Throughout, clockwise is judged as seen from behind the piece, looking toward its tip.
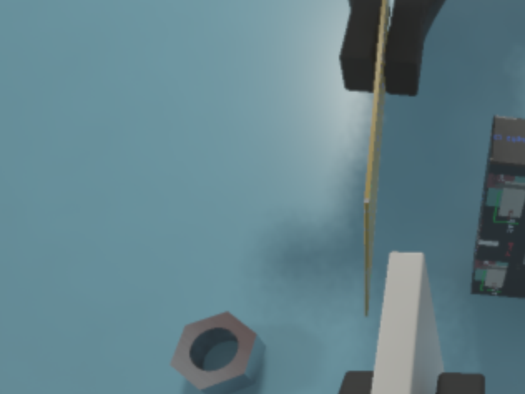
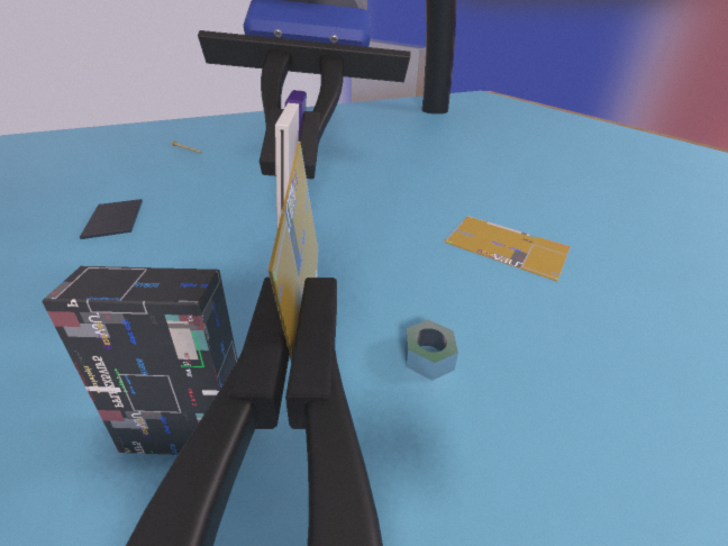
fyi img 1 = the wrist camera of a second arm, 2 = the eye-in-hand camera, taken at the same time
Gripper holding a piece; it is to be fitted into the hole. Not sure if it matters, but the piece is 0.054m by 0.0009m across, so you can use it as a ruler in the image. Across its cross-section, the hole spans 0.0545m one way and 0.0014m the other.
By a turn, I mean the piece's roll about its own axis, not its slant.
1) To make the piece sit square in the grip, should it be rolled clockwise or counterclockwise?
clockwise
